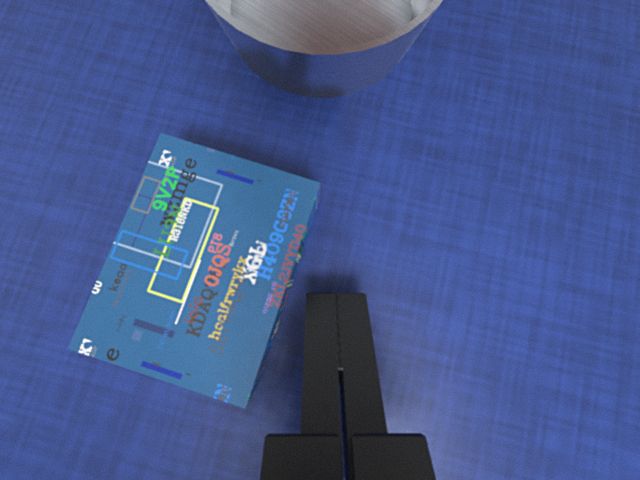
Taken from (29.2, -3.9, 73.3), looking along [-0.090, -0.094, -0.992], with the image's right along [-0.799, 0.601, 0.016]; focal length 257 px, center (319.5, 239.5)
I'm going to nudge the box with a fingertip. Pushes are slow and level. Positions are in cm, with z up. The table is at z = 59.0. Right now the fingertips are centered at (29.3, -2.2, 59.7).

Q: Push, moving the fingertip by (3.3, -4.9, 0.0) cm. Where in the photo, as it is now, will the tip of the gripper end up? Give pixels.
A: (227, 264)

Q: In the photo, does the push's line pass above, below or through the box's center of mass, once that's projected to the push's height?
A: Through it

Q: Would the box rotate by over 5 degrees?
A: No.
